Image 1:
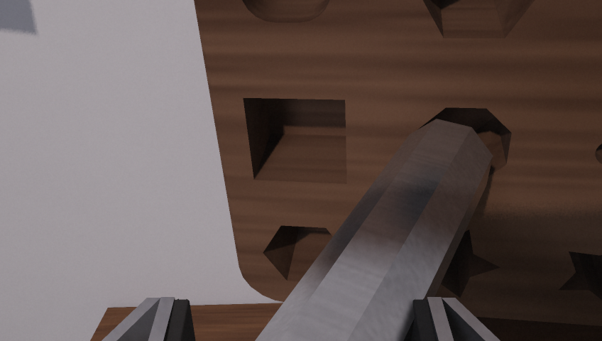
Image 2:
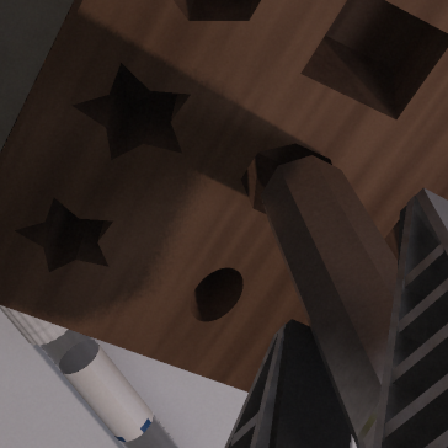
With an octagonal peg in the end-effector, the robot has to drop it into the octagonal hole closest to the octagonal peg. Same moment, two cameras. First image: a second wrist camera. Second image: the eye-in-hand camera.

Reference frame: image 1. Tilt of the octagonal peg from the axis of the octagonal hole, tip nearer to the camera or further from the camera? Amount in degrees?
7° further
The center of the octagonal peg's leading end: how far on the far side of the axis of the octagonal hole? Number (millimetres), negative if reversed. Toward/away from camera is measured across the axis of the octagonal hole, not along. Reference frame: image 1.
-1.8
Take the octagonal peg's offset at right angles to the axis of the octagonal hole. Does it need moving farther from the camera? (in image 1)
Yes.
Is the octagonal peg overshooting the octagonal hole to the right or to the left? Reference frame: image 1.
left
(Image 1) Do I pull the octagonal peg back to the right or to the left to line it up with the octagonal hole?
right
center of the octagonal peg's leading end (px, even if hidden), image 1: x=448, y=158
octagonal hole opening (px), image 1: x=461, y=147
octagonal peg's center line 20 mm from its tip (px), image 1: x=406, y=227
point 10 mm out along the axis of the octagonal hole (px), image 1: x=465, y=183
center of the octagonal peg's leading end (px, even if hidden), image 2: x=305, y=196
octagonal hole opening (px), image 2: x=291, y=184
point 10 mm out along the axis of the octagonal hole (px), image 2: x=288, y=221
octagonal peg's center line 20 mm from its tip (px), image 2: x=331, y=248
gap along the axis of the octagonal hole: 5.4 mm
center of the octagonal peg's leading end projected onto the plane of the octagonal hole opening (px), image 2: x=305, y=176
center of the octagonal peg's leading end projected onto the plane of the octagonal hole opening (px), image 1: x=446, y=140
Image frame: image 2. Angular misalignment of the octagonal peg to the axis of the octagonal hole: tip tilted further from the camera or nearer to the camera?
further
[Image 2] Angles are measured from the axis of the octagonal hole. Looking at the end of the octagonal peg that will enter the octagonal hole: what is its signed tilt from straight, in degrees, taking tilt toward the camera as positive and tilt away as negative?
-15°
